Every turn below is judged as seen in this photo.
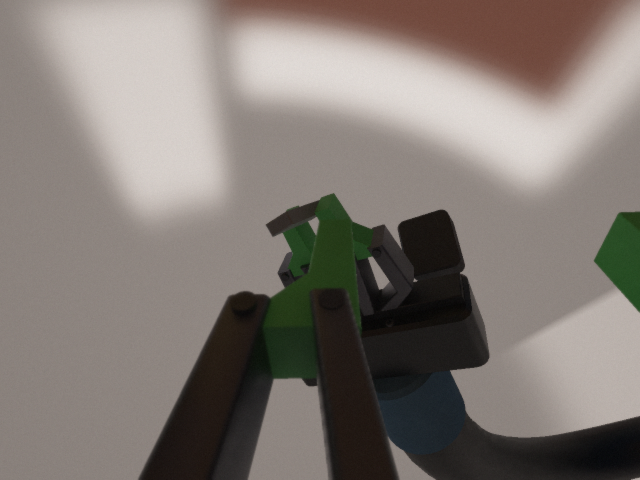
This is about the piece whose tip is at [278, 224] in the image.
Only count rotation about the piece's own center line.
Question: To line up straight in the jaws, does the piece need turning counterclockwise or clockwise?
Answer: Clockwise
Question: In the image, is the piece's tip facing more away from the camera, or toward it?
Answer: Toward
